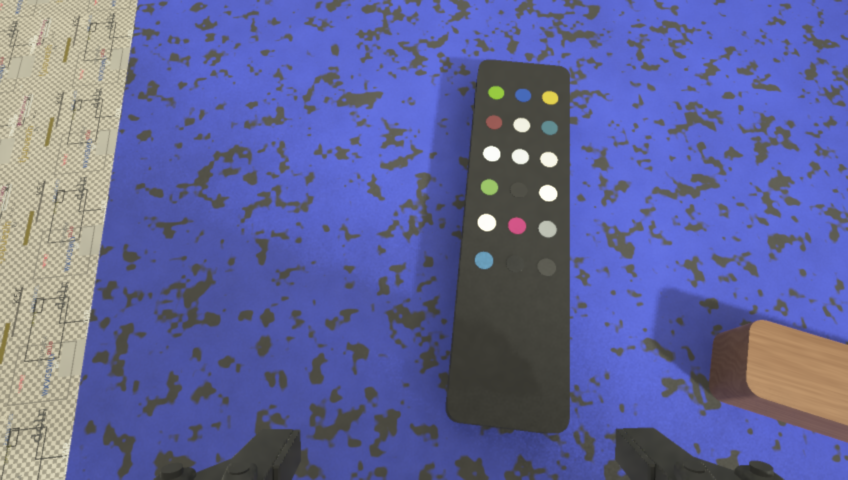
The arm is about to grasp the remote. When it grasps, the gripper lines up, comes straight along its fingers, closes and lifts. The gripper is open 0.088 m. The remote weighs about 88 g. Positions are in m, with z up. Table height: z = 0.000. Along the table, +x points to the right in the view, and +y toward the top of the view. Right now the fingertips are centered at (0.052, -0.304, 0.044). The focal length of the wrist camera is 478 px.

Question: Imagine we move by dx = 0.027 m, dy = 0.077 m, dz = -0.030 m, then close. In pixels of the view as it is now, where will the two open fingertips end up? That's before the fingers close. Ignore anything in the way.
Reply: (404, 233) and (624, 232)

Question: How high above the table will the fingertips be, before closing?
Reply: 0.014 m

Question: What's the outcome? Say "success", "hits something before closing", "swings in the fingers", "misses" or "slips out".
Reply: success

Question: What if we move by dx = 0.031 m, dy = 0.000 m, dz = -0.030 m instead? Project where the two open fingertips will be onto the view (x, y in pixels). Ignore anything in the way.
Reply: (413, 443) and (672, 442)

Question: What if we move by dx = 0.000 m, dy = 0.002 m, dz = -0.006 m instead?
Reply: (306, 438) and (606, 437)

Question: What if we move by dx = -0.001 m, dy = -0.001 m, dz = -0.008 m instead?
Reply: (302, 447) and (601, 446)

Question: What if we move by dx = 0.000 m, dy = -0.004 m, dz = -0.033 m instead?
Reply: (322, 455) and (580, 454)
